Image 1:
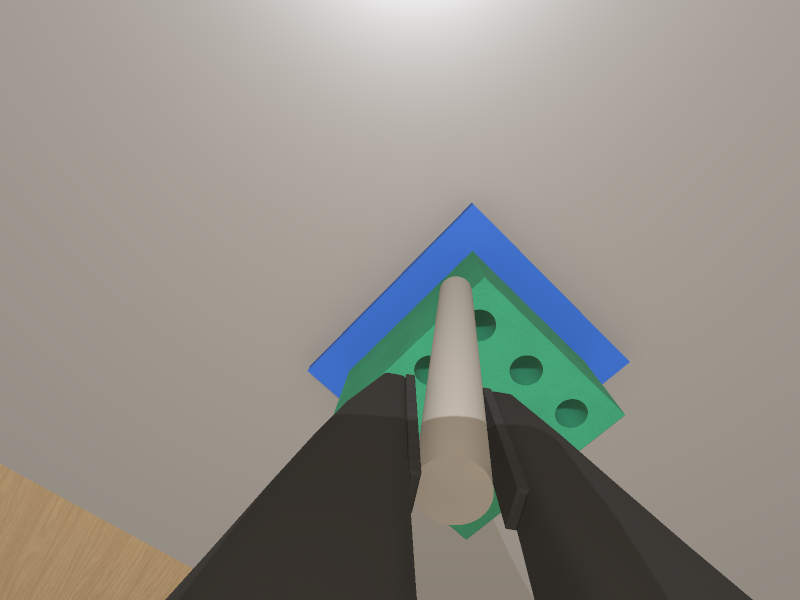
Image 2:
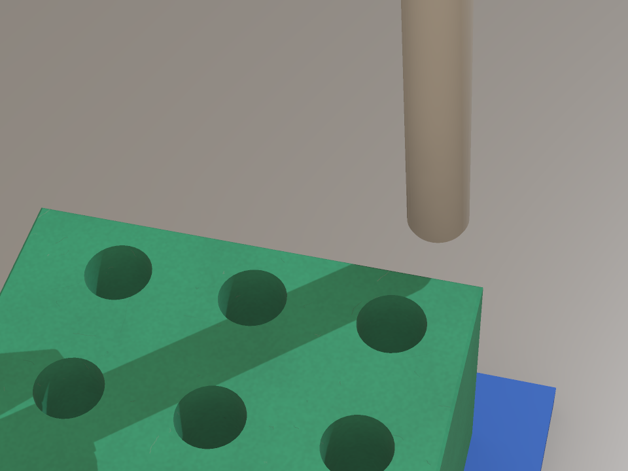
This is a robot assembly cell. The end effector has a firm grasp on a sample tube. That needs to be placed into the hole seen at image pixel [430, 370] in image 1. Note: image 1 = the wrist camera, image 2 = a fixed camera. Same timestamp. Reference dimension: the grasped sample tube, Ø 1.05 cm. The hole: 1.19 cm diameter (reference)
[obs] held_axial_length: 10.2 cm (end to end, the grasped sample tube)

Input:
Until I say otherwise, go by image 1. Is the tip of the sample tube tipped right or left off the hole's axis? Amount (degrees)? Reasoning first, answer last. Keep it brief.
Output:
Tip at (455, 291)
50 mm back along its center line: (455, 346)
If it were straight, that would be at (467, 348)
The difference has a component of 12.6 px left
At about 4.33 px/mm, that's 12.6 / 4.33 = 2.9 mm
Its back end leans asin(2.9 / 50) = 3° that way, so its tip points right
=> Right, 3°

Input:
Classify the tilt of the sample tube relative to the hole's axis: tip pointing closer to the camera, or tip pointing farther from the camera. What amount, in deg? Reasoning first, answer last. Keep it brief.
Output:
If it were straight, the sample tube would be seen about 16° from end-on
It's seen about 15° from end-on
Its back end leans 16 - 15 = 1° closer to the camera, so its tip points farther from the camera
=> Farther, 1°

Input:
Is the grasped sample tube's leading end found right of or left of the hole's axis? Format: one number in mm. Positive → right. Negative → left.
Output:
11.1

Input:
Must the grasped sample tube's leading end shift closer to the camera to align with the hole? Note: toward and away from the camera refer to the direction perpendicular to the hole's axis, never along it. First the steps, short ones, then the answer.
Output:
Image 1: tip at (455, 291), hole at (430, 370)
Image 2: tip at (438, 222), hole at (252, 297)
Let g be the gap along the axis, d the offset away from image 1's camera, and s the offset to the right in image 1
s ≈ 11.1 mm
In image 1 it looks -25.8 mm out along the axis: 0.42 g + 0.91 d - 0.07 s = -25.8
In image 2 it looks 8.5 mm out along the axis: 0.59 g - 0.37 d - 0.71 s = 8.5
Solving: g = 8.2 mm, d = -31.3 mm
=> No
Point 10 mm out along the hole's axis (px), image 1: (430, 382)
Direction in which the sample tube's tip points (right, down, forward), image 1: [0.11, -0.27, 0.96]
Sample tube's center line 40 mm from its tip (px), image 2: (437, 42)
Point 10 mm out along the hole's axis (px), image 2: (247, 261)
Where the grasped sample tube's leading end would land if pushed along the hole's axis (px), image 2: (437, 251)
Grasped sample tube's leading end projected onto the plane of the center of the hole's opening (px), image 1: (454, 285)

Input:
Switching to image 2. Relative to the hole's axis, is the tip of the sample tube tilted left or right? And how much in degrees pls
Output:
Right, 1°

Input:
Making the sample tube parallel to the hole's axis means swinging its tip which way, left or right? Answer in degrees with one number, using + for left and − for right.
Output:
1

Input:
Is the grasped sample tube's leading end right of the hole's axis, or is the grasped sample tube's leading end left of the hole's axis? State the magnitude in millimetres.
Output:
Right, 32.2 mm

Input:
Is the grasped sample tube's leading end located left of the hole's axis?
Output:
No

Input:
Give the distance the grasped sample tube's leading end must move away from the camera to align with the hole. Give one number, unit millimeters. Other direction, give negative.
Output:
-8.1

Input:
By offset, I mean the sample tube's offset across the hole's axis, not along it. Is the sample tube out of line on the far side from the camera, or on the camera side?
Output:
On the far side from the camera, 8.1 mm.
